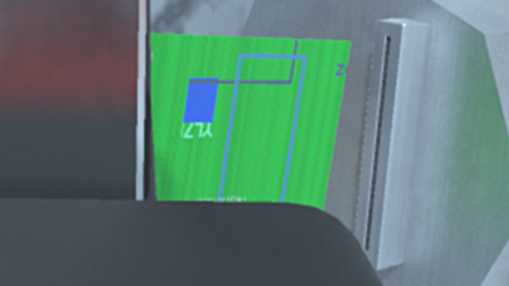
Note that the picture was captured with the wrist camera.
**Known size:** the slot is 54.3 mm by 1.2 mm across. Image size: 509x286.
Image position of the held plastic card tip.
(331, 153)

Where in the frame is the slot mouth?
(376, 145)

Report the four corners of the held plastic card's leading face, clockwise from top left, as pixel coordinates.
(348, 46), (350, 47), (315, 257), (313, 255)

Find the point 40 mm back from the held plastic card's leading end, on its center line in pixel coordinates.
(187, 159)

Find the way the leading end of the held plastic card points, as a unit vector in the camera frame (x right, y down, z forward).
[0.88, 0.03, 0.47]

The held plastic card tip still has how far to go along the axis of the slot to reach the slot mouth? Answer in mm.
16.5 mm

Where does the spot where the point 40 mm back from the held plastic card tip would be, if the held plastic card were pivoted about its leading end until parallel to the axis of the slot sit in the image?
(202, 174)

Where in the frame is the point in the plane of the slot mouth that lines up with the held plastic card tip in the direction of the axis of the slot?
(376, 146)

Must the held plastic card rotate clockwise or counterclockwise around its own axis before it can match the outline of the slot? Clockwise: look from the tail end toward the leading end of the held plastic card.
Counterclockwise

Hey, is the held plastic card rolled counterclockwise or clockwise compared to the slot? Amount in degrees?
Clockwise, 3 degrees

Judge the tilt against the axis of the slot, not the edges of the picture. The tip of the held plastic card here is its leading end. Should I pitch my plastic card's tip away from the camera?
Yes.

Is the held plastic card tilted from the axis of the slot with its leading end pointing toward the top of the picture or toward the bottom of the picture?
Down

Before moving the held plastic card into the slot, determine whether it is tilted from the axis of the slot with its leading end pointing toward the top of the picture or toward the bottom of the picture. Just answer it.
Down

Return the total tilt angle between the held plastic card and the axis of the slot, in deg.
9 degrees
